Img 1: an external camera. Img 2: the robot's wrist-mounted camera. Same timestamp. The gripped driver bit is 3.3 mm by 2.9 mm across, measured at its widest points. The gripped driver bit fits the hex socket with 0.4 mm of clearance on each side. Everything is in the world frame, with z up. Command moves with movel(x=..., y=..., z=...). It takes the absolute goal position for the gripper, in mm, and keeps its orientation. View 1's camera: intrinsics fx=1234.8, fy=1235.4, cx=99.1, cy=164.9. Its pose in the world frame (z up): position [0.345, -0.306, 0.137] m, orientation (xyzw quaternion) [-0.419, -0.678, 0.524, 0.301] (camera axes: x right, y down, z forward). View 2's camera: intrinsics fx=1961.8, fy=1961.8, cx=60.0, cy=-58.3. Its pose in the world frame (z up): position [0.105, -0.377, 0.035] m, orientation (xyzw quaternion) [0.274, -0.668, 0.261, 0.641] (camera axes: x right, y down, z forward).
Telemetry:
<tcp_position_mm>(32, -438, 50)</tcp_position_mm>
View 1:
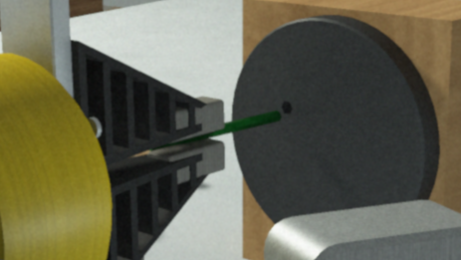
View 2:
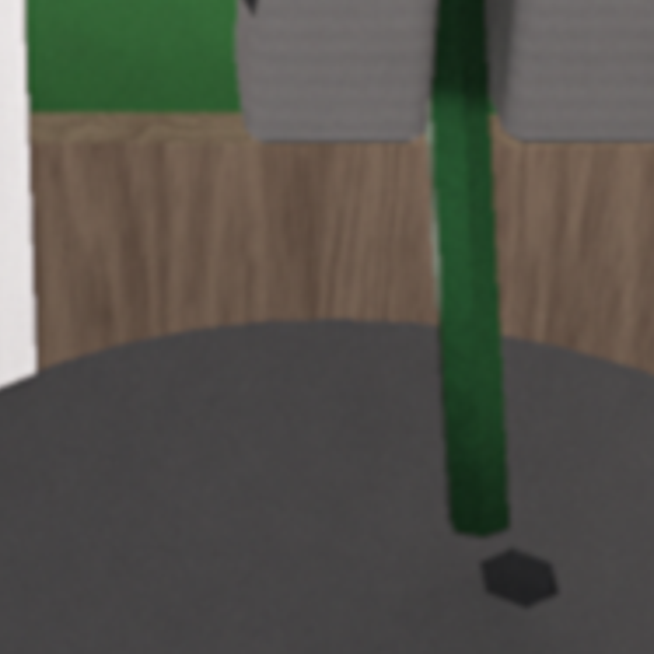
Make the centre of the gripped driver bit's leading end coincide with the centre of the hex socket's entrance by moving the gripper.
movel(x=30, y=-436, z=52)

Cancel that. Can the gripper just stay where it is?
movel(x=32, y=-438, z=50)
